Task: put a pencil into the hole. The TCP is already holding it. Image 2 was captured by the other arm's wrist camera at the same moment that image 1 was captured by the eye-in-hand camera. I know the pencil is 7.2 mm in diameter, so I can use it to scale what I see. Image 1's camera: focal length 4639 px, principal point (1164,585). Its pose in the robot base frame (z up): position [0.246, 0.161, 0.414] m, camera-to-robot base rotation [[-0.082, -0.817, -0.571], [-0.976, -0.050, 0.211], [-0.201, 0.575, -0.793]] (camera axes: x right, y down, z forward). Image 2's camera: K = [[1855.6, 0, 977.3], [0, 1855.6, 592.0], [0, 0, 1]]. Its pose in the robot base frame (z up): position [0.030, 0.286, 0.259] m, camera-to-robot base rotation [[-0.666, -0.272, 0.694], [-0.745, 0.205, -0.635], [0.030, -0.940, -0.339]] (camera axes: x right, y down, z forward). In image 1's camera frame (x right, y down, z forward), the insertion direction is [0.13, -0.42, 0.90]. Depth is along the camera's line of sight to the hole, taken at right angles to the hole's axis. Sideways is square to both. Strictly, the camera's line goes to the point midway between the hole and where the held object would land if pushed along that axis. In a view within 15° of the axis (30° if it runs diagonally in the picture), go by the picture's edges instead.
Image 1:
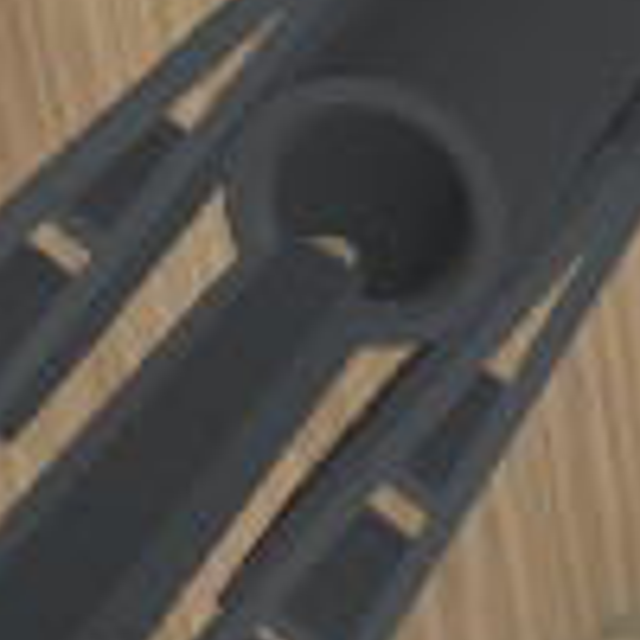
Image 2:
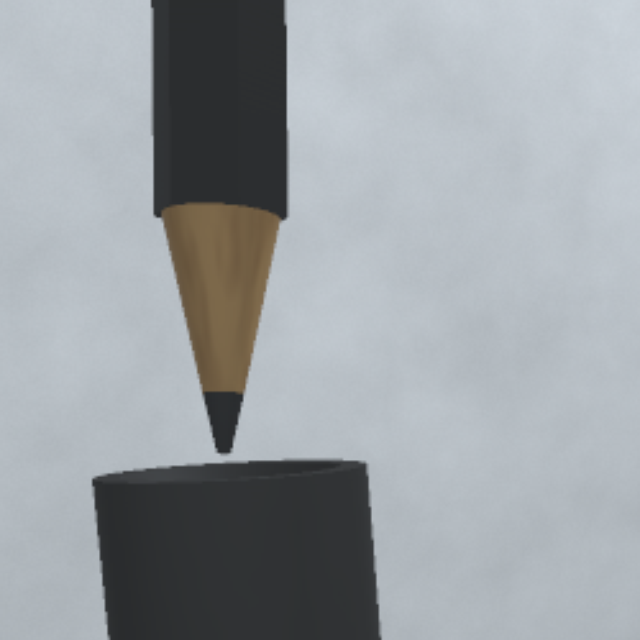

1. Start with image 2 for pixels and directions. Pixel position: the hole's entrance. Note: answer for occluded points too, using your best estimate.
(233,470)

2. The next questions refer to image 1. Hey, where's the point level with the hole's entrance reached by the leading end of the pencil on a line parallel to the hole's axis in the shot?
(351,235)

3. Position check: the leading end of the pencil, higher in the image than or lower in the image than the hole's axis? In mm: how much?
1.1 mm lower

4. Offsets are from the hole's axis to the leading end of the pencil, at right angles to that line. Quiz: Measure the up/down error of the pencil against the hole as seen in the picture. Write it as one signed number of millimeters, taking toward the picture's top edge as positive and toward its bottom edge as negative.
-1.1 mm

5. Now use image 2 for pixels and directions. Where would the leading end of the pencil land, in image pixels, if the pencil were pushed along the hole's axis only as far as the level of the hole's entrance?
(225,472)

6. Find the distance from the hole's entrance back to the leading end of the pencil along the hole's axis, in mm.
1.1

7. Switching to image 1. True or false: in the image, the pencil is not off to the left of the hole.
False

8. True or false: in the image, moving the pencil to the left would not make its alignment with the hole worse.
False

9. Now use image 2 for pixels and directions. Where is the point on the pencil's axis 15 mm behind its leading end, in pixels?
(221,186)

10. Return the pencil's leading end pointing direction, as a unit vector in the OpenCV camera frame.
[0.02, 1.00, -0.03]

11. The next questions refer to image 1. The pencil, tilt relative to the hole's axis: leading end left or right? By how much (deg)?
6.8° left

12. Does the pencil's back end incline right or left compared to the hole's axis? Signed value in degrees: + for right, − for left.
6.8

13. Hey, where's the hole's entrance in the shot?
(364,214)

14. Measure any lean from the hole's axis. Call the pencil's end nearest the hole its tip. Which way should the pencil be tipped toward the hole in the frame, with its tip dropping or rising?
rising

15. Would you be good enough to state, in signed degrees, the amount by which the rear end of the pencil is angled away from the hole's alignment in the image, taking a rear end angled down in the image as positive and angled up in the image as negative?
-8.1°

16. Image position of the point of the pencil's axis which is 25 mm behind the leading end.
(244,367)

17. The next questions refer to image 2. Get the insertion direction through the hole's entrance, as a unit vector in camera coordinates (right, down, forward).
[0.03, 0.99, 0.15]

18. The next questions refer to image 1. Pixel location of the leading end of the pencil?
(345,243)

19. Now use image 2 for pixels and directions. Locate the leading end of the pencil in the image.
(224,453)

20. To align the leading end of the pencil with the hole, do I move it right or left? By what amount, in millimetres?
0.4 mm right
